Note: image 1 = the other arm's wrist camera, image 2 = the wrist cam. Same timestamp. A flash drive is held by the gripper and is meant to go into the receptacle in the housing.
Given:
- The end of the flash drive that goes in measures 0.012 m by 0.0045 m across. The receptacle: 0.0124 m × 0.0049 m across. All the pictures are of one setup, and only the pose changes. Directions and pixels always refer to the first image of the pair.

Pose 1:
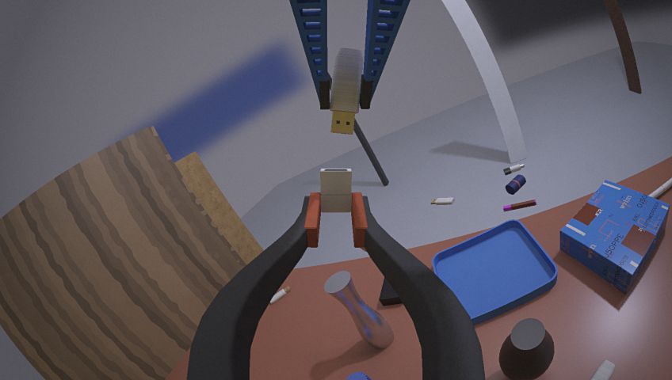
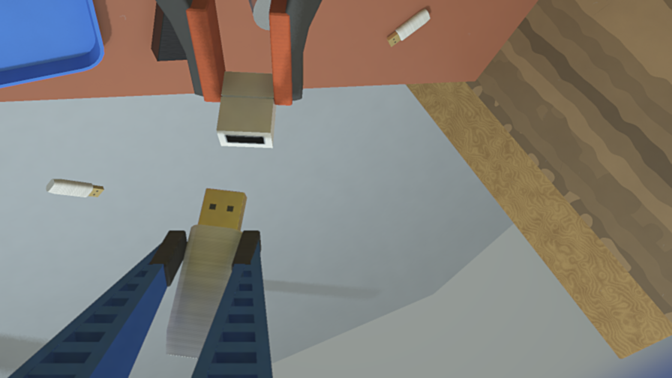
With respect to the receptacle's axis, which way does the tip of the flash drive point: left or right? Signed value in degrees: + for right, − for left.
-6
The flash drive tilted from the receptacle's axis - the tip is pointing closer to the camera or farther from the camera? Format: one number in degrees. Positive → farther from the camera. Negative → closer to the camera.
-4
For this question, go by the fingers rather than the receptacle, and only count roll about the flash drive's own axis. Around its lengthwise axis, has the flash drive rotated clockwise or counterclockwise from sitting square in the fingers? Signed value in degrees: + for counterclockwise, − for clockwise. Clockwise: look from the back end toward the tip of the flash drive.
0
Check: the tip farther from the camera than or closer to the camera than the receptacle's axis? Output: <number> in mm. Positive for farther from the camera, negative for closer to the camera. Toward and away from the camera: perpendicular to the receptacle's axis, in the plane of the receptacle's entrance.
-4
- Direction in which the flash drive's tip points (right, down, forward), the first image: [-0.10, 0.98, 0.17]
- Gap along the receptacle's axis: 21 mm

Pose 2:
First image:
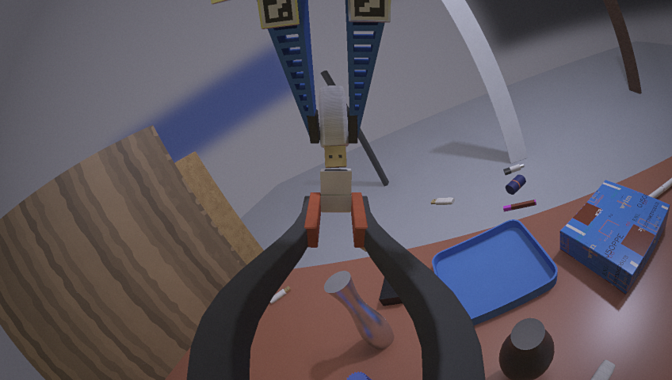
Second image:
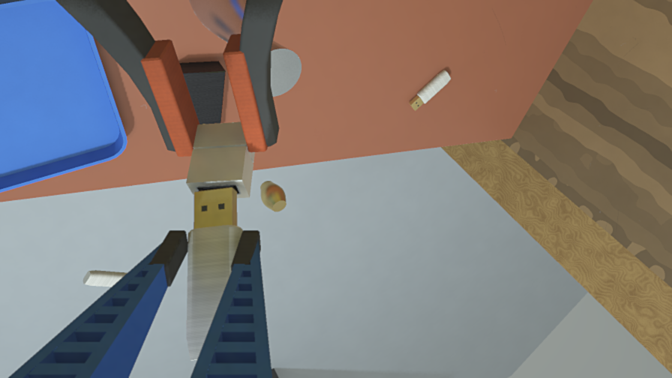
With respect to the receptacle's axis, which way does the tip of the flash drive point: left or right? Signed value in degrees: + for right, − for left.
3
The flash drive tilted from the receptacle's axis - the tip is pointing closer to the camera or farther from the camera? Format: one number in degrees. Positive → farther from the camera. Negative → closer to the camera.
-16
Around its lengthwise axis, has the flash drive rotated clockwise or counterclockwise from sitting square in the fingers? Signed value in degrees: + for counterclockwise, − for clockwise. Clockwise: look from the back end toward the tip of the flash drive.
7
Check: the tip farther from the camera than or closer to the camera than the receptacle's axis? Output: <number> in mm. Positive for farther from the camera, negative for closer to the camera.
-2
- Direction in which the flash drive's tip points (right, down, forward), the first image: [0.05, 1.00, -0.03]
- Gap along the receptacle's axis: 2 mm

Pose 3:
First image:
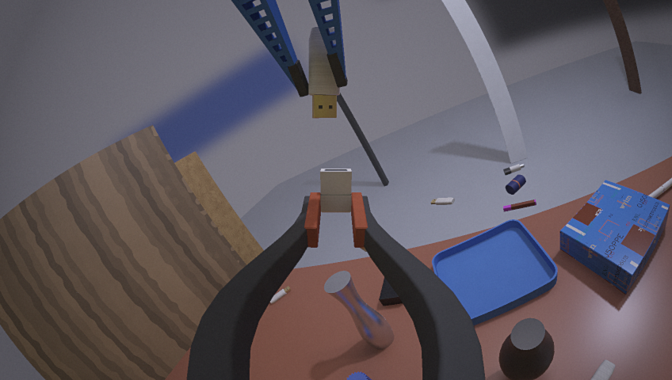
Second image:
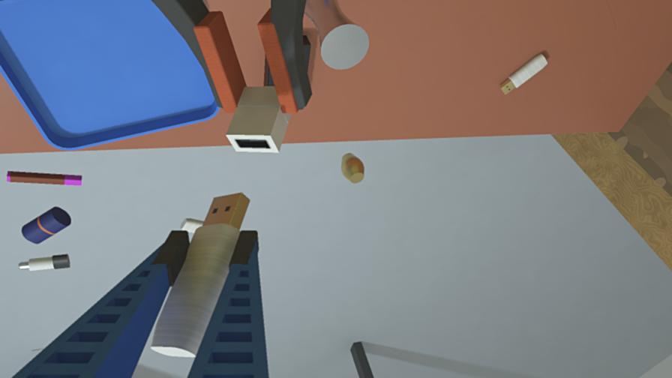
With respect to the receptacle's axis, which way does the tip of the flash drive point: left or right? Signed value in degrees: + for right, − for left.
0
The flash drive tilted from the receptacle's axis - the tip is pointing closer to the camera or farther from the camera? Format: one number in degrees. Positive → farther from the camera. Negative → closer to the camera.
3
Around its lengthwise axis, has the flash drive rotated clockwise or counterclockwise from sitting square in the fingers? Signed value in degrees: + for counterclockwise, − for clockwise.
31
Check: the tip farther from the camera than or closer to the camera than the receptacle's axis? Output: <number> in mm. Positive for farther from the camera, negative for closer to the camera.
-10
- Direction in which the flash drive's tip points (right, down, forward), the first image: [0.00, 0.96, 0.28]
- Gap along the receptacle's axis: 29 mm

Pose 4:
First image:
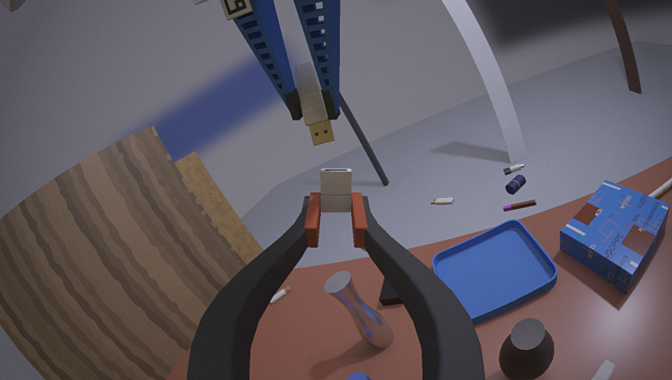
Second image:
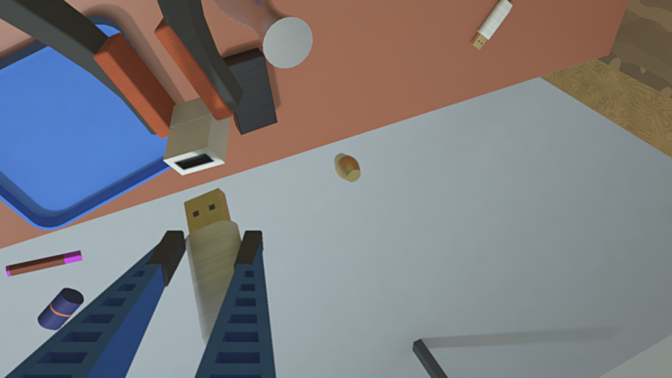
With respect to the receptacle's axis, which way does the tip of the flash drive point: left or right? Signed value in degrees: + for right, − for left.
14
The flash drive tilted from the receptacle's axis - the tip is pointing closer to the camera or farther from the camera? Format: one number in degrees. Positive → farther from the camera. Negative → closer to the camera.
-8
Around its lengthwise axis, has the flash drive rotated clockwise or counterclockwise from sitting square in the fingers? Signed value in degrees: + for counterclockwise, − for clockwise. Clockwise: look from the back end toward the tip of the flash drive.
15
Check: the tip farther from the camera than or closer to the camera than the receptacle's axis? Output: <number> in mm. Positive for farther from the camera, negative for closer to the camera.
0
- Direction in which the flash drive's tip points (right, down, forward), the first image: [0.24, 0.97, 0.10]
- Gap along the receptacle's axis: 15 mm

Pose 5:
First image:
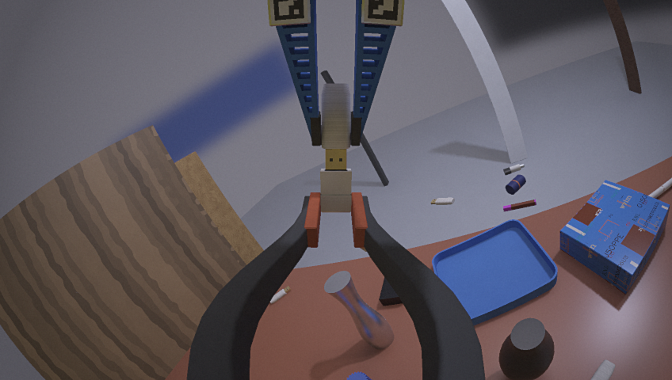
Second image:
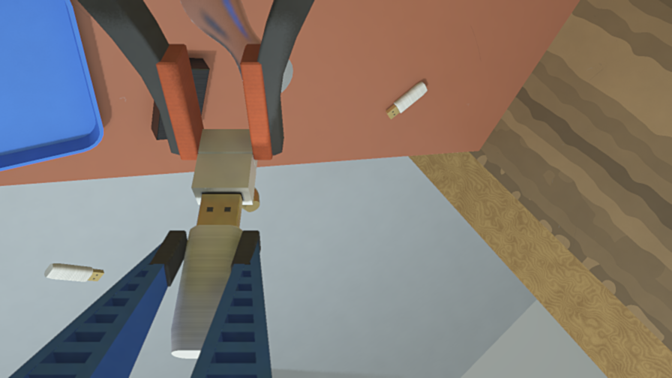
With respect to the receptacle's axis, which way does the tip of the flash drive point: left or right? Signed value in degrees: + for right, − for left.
0
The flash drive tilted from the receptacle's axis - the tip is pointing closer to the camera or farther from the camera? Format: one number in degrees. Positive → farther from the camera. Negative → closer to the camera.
0
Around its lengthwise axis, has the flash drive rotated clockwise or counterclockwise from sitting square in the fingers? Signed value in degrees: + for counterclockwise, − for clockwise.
0
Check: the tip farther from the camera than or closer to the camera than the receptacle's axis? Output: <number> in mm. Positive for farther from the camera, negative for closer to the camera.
0
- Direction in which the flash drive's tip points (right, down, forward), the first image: [0.00, 0.97, 0.24]
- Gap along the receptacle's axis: 0 mm
